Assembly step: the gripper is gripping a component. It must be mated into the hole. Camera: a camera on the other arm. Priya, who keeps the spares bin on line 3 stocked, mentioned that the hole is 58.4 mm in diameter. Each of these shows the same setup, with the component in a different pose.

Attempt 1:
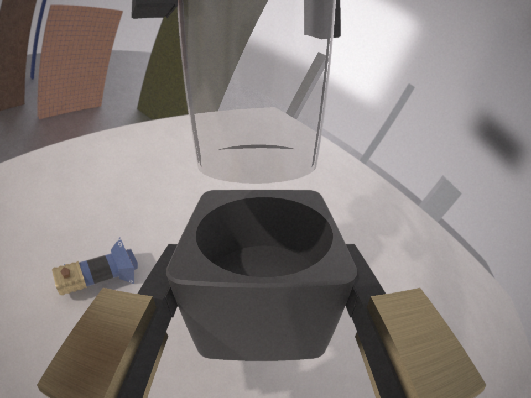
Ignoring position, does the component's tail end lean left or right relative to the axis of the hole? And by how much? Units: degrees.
0°

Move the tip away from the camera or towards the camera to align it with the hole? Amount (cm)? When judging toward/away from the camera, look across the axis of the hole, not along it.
Towards, 0.4 cm
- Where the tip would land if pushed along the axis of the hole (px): (257, 222)
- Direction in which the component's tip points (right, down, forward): [0.00, 0.89, 0.45]

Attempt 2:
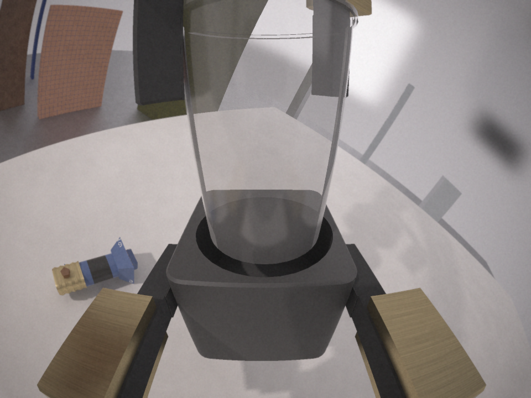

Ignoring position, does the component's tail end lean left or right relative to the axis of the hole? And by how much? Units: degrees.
0°

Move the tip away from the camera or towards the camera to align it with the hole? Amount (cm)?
0.0 cm
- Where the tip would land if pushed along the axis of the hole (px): (264, 227)
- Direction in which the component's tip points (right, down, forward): [0.00, 0.89, 0.45]
